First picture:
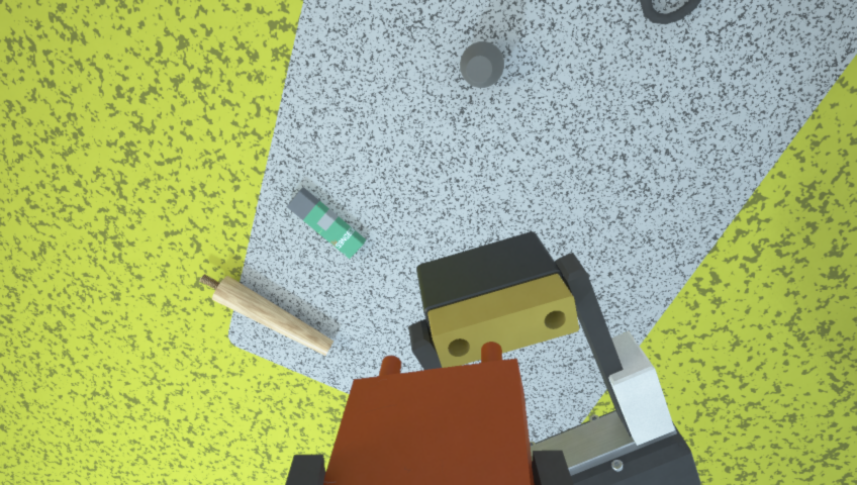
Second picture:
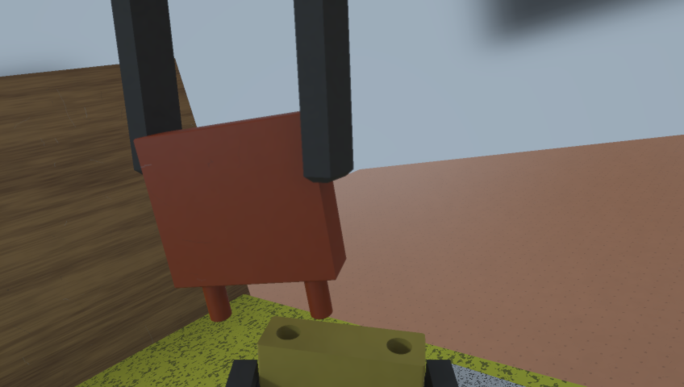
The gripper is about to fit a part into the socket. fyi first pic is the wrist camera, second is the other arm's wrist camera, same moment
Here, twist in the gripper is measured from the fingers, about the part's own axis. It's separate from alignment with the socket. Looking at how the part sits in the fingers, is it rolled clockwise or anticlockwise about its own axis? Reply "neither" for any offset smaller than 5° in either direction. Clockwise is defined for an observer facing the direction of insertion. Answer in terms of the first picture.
Anticlockwise

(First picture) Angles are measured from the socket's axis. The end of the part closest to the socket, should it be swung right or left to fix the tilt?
It should be swung left.

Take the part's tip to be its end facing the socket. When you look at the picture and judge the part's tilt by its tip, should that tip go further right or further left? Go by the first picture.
The tip should go further left.

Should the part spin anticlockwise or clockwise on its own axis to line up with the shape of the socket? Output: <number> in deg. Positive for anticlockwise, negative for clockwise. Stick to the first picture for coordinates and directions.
2.3

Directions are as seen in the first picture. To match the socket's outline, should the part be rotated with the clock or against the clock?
against
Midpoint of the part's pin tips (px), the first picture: (440, 355)
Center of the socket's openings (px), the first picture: (506, 333)
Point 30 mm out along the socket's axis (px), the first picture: (530, 392)
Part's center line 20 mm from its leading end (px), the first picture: (437, 396)
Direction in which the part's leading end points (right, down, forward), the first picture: [0.08, -0.46, 0.89]
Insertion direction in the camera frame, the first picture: [-0.10, -0.44, 0.89]
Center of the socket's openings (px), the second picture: (342, 338)
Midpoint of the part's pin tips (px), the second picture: (270, 316)
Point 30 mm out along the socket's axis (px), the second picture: (344, 251)
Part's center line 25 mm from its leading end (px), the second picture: (254, 244)
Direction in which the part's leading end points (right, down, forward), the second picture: [0.16, 0.96, 0.24]
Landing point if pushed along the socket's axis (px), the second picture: (270, 326)
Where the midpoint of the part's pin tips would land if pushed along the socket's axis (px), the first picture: (439, 348)

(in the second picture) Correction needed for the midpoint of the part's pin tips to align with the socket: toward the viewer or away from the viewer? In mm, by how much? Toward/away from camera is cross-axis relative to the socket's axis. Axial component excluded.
8.2 mm toward

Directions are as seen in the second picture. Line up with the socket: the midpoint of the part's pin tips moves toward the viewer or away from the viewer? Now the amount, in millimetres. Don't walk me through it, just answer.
8.2 mm toward
